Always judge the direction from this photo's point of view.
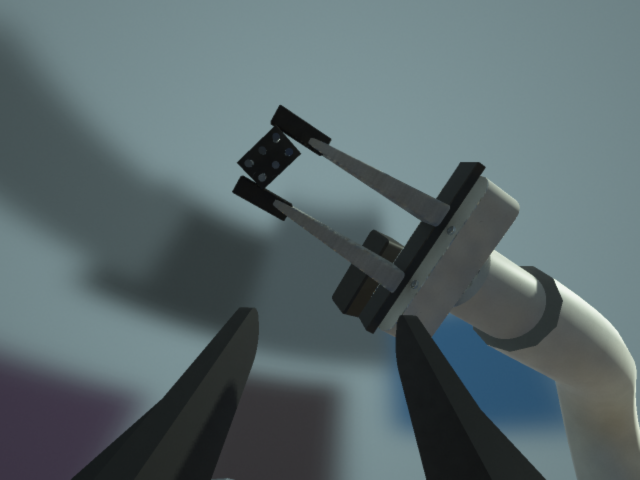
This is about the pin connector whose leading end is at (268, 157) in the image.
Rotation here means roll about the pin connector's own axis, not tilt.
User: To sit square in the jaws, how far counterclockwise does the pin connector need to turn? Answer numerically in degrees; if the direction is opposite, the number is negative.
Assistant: 17

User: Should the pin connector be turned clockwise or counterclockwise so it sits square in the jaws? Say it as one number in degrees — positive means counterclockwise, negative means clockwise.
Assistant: 17
